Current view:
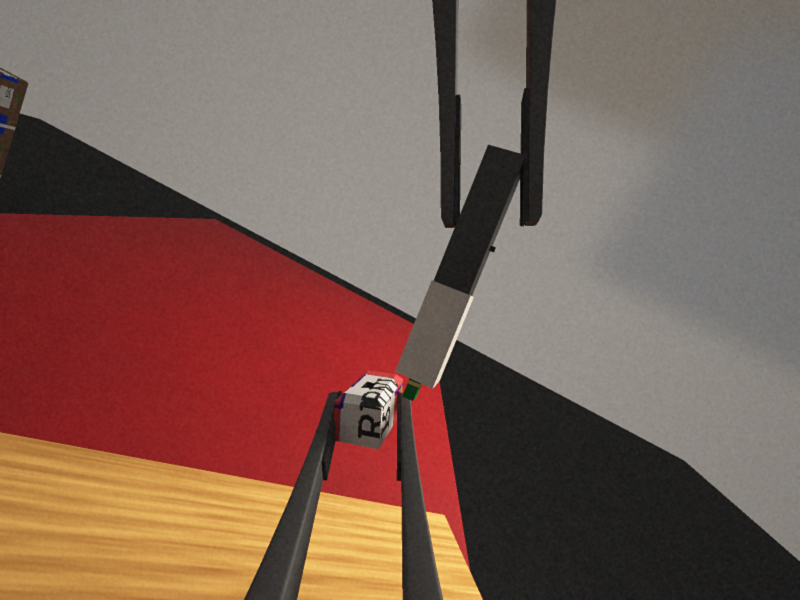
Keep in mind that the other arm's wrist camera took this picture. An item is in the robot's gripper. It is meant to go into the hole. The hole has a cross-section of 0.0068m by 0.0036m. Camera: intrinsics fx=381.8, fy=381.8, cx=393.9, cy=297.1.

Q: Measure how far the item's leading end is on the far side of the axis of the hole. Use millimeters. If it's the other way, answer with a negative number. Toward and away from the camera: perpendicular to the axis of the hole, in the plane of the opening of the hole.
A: -25.0

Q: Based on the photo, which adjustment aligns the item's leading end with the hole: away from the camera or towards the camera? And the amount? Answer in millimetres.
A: Away, 25.0 mm

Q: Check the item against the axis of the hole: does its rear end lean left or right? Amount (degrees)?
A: Right, 18 degrees

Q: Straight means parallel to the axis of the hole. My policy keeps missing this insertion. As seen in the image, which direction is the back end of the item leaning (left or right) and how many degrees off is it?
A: Right, 18 degrees

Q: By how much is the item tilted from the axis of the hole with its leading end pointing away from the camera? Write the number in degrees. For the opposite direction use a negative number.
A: -3

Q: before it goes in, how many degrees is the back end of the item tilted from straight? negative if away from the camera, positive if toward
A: -3°

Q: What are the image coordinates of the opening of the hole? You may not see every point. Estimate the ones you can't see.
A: x=369, y=385

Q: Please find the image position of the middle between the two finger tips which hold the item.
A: x=489, y=224

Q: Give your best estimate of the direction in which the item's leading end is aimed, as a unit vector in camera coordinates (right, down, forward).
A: [-0.37, 0.93, 0.07]

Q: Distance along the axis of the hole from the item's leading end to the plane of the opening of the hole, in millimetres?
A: 6.4 mm

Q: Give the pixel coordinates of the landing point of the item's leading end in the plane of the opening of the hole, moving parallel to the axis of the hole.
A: x=408, y=418
